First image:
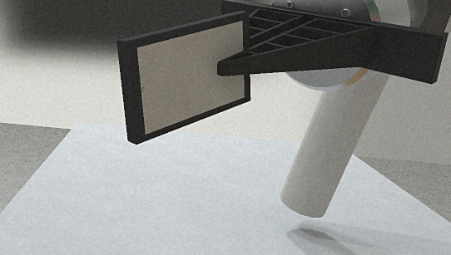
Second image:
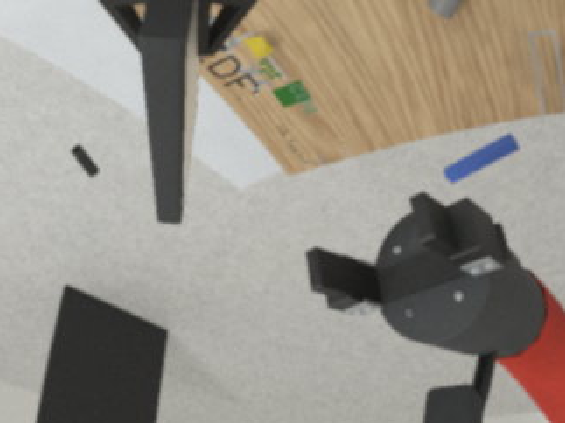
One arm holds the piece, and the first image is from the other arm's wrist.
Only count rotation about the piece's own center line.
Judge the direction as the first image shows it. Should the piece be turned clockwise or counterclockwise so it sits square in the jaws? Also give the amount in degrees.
7 degrees clockwise
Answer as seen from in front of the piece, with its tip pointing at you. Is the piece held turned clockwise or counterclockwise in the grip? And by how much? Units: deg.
7 degrees counterclockwise
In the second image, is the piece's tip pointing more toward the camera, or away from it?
away
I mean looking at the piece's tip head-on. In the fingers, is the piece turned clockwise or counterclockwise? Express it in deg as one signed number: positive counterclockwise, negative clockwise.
+7
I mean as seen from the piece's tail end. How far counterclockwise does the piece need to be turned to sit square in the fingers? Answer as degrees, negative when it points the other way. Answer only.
+7
